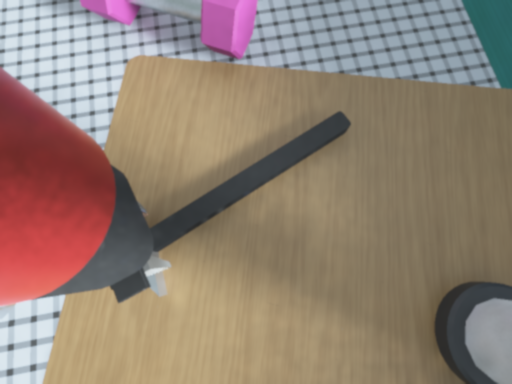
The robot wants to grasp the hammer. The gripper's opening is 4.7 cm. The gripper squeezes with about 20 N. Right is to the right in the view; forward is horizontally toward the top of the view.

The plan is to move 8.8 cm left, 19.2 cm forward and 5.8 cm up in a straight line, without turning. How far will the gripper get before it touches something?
About 1.5 cm
